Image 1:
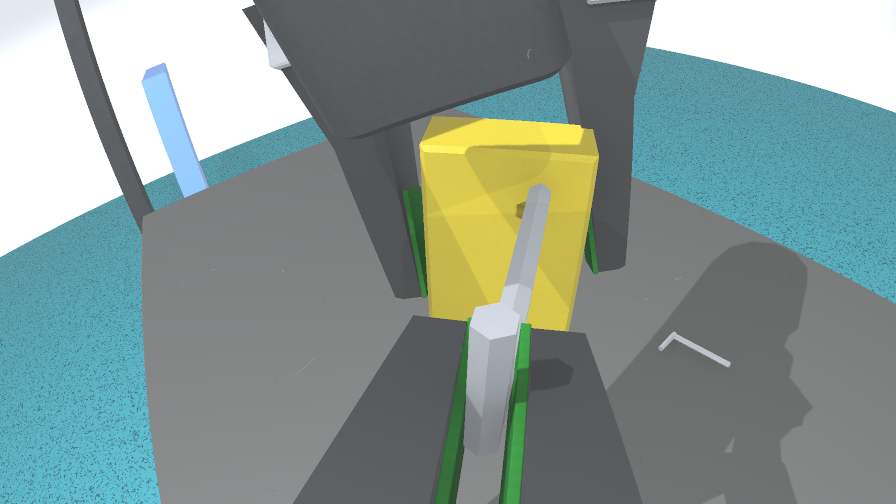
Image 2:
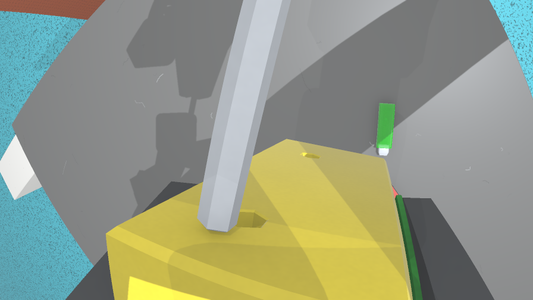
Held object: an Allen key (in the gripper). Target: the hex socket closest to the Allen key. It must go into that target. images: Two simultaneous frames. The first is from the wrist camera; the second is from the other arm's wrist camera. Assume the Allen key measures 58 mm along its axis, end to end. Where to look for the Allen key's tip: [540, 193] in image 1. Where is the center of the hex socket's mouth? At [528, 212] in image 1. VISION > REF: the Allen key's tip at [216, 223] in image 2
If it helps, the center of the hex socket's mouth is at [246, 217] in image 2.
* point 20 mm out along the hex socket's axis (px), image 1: [525, 273]
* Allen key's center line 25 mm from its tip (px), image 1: [522, 271]
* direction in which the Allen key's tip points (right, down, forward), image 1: [0.25, -0.60, 0.76]
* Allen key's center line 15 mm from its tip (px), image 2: [241, 104]
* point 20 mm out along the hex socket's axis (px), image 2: [265, 70]
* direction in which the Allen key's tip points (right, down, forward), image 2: [-0.24, 0.94, 0.24]
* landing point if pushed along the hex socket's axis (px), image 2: [216, 229]
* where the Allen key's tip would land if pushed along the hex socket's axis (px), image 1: [540, 191]
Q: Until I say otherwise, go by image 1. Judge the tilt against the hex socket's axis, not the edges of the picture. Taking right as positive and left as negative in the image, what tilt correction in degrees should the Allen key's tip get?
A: -6°
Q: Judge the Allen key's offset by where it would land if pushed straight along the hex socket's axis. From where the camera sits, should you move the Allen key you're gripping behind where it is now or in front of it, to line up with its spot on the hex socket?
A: Behind
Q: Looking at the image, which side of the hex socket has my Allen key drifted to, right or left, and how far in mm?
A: Right, 2.3 mm
